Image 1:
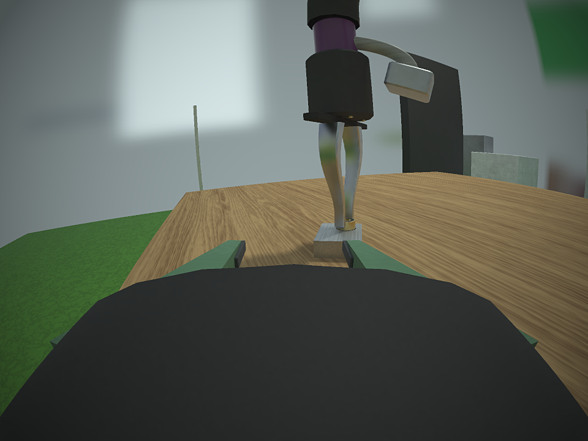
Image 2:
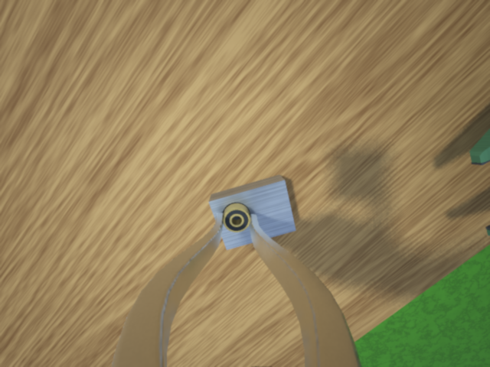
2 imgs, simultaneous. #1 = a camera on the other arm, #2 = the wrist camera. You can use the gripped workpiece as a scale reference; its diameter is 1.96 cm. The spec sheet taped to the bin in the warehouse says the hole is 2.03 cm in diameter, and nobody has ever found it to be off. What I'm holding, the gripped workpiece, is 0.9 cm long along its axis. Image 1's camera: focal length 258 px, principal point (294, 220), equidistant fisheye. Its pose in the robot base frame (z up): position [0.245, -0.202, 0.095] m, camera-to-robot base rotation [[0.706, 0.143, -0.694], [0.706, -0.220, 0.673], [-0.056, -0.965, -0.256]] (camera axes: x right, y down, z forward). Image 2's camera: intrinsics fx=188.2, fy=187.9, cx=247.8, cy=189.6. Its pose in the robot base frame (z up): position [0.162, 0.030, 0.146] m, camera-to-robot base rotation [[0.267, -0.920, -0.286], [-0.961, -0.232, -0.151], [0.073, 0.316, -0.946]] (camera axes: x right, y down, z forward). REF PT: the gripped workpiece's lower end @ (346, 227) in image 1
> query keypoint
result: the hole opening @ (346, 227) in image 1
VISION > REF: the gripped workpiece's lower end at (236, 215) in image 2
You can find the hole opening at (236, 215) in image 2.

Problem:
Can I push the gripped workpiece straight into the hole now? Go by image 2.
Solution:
Yes. It's lined up and straight, so slide it straight in.
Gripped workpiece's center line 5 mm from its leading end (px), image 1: (345, 223)
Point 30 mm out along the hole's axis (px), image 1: (345, 199)
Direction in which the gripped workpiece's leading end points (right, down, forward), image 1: [0.06, 0.96, 0.26]
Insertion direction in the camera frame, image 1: [0.06, 0.96, 0.26]
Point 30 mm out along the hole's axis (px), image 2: (236, 237)
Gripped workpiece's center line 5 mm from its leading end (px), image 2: (236, 218)
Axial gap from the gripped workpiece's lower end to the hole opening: 0.2 mm
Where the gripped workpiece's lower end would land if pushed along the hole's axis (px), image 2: (236, 215)
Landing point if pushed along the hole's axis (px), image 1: (346, 227)
